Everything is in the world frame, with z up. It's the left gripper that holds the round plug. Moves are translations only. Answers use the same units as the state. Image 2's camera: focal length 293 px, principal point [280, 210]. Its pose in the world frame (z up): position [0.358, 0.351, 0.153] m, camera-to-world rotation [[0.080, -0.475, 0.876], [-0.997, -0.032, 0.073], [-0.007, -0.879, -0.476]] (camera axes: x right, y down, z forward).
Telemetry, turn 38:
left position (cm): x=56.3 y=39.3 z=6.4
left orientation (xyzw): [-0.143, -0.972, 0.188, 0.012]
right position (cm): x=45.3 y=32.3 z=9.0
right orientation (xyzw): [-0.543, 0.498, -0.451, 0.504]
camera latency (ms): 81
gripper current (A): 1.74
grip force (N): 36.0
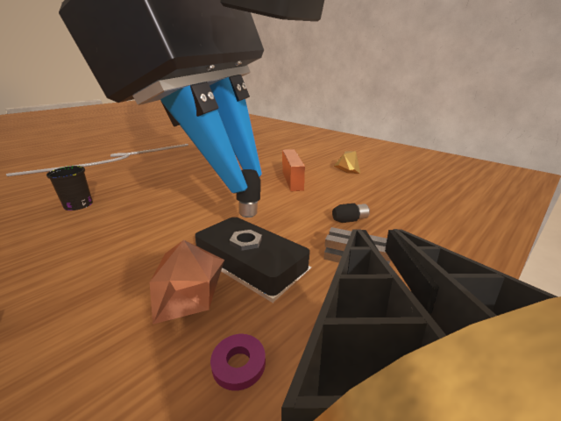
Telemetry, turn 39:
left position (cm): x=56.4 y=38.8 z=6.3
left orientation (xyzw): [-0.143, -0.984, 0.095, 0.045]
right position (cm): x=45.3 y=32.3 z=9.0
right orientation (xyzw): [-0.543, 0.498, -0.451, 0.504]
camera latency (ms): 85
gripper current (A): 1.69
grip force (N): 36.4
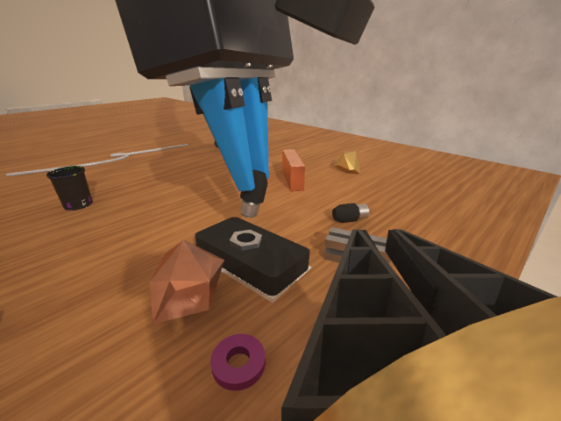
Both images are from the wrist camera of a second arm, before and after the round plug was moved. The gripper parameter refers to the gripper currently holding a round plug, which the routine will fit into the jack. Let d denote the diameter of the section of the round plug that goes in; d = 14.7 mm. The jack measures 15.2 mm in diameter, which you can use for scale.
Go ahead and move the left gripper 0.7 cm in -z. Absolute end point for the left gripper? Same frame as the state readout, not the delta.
x=56.4 y=38.8 z=5.6
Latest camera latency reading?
85 ms
